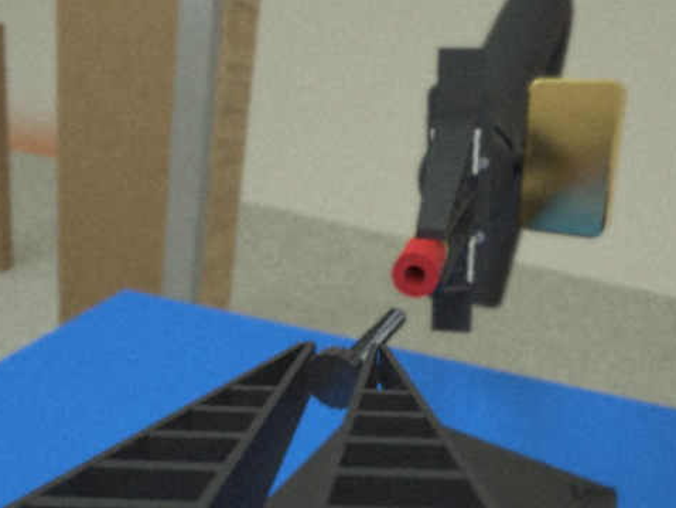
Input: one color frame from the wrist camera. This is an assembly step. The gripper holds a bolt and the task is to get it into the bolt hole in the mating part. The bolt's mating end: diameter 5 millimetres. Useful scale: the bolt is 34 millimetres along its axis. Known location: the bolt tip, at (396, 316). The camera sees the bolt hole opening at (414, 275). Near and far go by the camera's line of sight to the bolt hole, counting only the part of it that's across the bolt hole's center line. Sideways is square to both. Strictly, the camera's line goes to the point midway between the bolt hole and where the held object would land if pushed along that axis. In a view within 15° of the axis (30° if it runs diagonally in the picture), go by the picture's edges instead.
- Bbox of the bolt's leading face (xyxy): [387, 307, 406, 326]
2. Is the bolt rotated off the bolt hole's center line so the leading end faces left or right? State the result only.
Right
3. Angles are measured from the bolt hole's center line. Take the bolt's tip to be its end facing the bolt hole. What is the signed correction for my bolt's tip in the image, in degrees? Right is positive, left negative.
-9°
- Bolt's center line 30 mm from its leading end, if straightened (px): (369, 374)
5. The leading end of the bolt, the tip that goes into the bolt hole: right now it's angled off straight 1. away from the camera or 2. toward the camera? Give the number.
2
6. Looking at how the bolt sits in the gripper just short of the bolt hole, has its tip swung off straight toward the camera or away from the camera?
Its tip has swung 4° toward the camera.
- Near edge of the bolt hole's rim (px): (419, 266)
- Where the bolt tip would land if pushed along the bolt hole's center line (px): (409, 289)
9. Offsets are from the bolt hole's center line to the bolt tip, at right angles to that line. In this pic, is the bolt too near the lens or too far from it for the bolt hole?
Too far
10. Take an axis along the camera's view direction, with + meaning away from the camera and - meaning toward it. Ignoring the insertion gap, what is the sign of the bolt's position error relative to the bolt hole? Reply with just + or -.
+
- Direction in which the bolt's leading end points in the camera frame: [0.29, -0.34, 0.89]
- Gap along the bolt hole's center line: 20.1 mm
